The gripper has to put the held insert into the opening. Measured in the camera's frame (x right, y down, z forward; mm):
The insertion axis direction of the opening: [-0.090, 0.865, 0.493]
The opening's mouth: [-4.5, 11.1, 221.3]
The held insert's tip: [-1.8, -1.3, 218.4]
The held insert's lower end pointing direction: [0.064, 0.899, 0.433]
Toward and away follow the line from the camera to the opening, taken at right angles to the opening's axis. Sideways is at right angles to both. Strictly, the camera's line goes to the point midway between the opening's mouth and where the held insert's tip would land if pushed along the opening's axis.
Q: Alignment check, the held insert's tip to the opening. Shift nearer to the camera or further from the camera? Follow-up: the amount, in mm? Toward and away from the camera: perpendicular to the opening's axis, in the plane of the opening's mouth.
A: nearer, 3.7 mm
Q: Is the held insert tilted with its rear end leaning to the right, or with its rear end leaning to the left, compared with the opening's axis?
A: left
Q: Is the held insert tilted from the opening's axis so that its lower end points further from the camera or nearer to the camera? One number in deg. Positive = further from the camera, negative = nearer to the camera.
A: -4
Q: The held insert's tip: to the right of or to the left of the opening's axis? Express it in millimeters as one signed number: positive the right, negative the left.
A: 1.4
